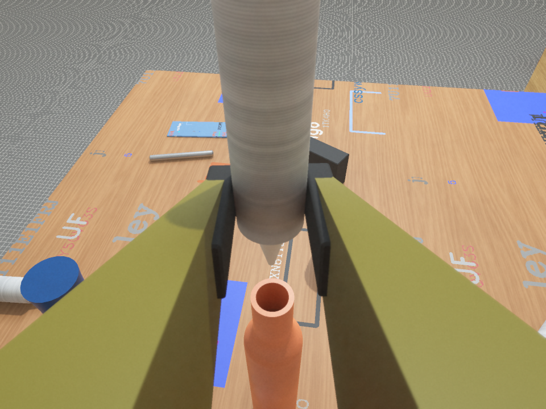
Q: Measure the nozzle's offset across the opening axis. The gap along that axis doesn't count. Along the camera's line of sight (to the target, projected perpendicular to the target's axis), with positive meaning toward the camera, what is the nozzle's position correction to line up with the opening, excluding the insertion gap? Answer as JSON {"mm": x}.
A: {"mm": -1.8}
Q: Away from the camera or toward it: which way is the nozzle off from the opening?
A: toward
